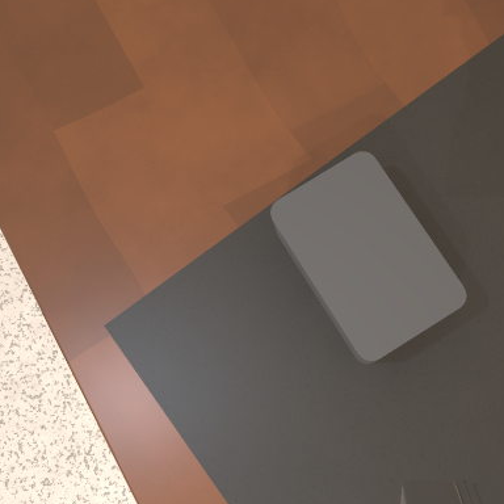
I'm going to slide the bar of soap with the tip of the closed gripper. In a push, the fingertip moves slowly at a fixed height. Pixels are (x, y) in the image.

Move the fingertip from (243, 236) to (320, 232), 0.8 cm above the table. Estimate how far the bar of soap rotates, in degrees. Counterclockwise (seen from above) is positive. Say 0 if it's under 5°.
-20
